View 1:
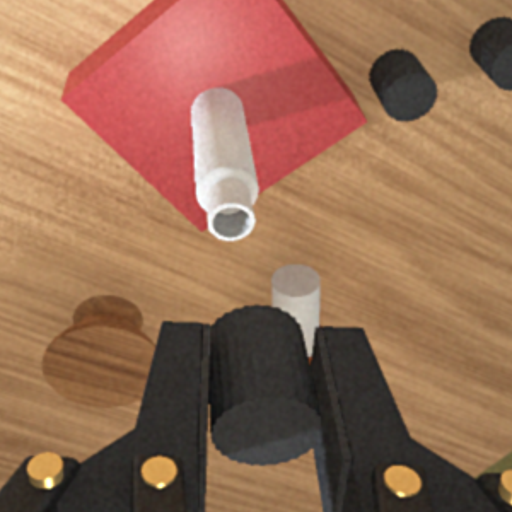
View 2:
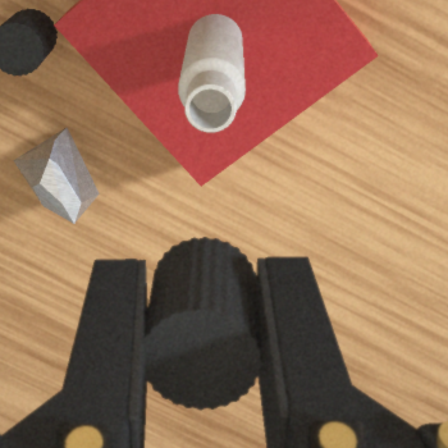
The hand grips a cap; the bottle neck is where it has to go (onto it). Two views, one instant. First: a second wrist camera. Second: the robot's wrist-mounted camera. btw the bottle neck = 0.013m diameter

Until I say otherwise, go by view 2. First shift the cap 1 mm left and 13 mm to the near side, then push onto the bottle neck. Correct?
Yes. It's already straight, so go ahead.
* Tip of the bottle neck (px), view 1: [231, 222]
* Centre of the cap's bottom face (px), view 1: [253, 339]
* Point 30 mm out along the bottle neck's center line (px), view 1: [241, 299]
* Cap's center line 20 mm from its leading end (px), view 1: [266, 427]
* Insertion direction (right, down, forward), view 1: [-0.03, -0.60, 0.80]
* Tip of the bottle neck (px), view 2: [210, 109]
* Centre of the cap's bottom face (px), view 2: [204, 282]
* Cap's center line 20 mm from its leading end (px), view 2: [200, 355]
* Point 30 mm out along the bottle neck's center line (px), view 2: [206, 159]
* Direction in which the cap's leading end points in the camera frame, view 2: [0.05, -0.32, 0.95]
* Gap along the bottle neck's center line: 55 mm
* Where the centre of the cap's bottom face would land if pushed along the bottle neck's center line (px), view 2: [211, 157]
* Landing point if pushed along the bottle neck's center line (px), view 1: [231, 182]
